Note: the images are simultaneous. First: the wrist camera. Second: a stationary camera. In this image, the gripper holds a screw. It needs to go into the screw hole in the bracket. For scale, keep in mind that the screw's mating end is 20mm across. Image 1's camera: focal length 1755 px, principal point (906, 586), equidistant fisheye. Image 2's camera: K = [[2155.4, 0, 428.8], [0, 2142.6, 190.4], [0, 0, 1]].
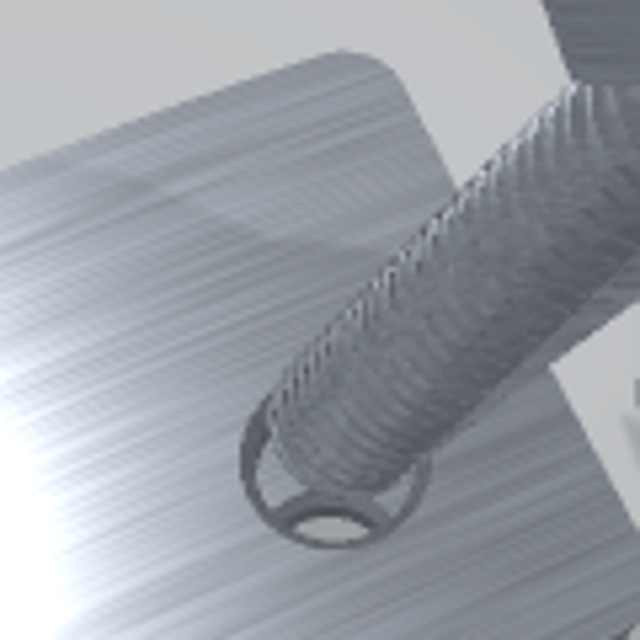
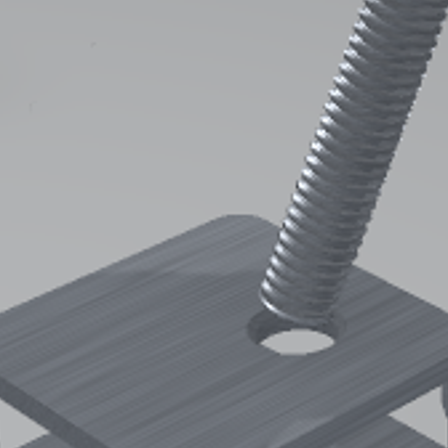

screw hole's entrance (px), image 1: (335, 458)
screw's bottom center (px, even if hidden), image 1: (339, 427)
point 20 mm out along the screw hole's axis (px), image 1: (339, 390)
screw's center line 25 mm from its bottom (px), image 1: (422, 353)
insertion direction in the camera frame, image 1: [-0.32, 0.32, 0.89]
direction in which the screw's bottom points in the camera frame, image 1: [-0.63, 0.26, 0.73]
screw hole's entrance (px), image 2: (296, 327)
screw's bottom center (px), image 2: (294, 306)
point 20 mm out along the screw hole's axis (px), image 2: (293, 255)
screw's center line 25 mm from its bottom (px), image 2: (327, 218)
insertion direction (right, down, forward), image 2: [0.01, 0.89, 0.47]
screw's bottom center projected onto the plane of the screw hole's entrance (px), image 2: (295, 322)
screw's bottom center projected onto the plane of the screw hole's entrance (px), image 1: (338, 442)
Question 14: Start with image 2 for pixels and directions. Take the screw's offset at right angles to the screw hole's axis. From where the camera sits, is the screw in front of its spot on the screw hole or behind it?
behind
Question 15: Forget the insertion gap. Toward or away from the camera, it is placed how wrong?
Too far away from the camera
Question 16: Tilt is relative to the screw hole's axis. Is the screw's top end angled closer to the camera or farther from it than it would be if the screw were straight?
It's angled farther from the camera.
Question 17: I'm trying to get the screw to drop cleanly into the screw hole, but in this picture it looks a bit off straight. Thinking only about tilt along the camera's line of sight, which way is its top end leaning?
Away from the camera
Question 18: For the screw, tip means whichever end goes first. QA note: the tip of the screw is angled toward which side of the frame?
Left
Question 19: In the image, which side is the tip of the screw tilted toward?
Left
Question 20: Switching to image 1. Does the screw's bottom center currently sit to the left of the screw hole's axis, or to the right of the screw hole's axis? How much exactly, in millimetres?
0 mm
